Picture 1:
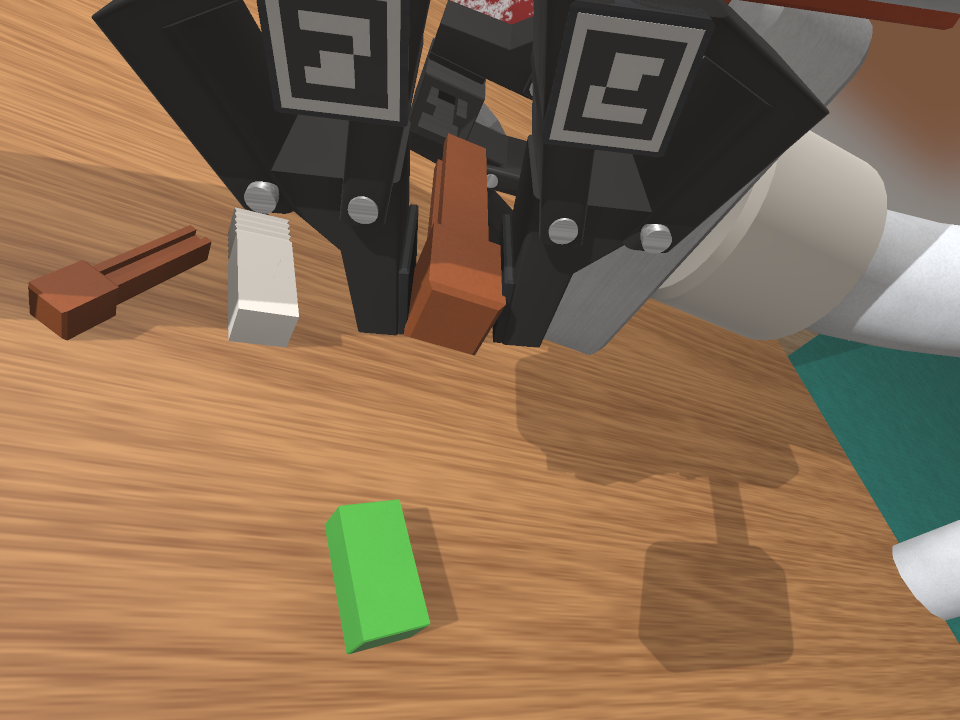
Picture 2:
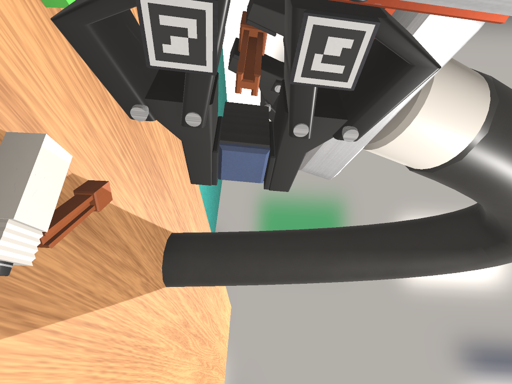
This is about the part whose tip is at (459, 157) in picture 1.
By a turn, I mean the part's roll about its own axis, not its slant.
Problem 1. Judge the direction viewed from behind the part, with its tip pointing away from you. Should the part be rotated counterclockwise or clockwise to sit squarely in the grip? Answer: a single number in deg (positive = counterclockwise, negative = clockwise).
16

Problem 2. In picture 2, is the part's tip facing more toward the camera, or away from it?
toward
